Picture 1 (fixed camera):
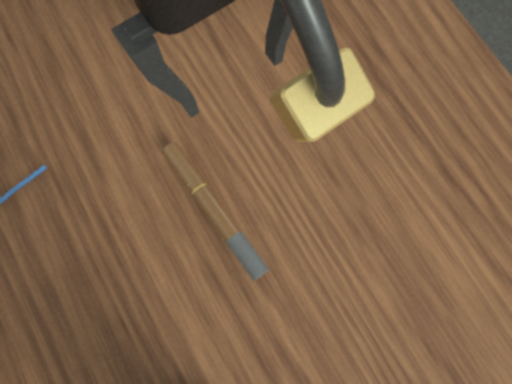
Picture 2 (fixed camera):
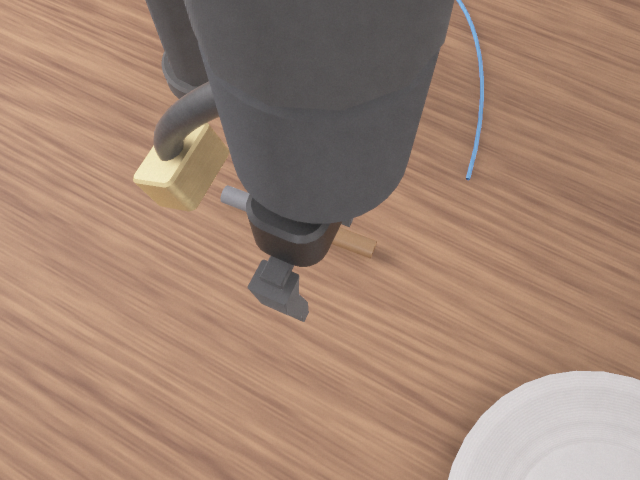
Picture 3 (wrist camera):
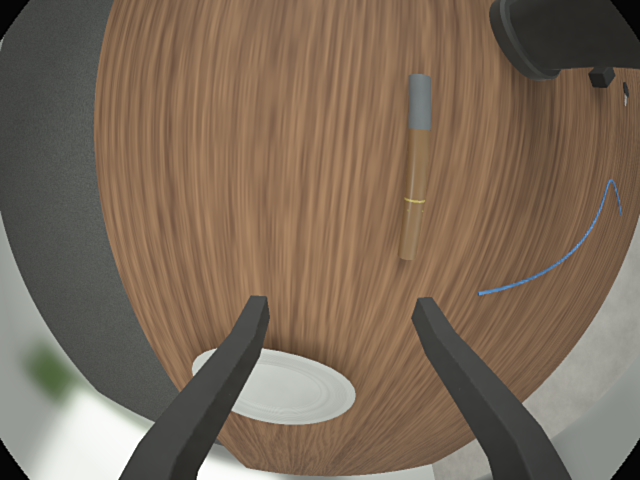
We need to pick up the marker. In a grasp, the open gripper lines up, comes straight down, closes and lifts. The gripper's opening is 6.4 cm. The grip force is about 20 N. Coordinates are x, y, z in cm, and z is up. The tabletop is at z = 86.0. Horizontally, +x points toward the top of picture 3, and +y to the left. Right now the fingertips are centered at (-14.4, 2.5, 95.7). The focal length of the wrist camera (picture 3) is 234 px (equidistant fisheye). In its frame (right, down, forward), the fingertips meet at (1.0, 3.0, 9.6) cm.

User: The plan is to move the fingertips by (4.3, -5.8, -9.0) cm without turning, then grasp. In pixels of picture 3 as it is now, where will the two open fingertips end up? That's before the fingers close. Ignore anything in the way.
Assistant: (372, 172) and (450, 180)

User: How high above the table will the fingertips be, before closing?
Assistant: 0.7 cm

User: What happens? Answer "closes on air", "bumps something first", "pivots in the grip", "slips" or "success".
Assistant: success

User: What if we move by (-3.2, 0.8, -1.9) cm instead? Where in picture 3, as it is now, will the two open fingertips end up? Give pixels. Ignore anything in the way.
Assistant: (268, 326) and (379, 328)

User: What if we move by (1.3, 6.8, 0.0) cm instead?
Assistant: (139, 273) and (256, 284)

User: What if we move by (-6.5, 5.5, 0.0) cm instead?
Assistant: (203, 372) and (298, 385)

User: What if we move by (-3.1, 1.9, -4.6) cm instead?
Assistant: (260, 295) and (356, 298)

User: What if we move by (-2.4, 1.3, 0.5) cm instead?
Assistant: (248, 348) and (380, 352)

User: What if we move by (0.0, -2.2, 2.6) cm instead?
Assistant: (319, 357) and (479, 343)

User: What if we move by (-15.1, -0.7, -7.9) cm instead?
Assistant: (307, 361) and (365, 361)

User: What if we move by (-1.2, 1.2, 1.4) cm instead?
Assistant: (238, 348) and (389, 353)
